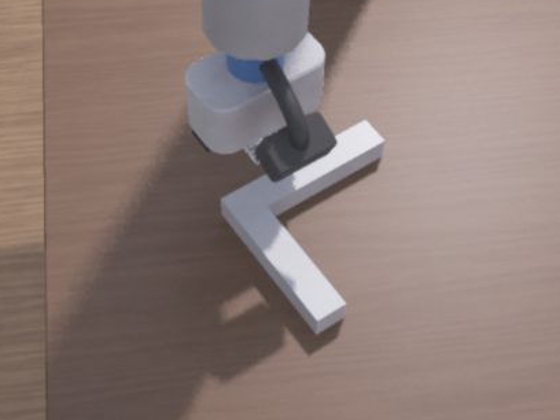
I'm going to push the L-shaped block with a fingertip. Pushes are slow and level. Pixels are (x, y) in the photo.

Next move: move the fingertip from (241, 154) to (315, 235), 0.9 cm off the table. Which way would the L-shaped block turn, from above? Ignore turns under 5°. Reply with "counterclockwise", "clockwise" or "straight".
straight
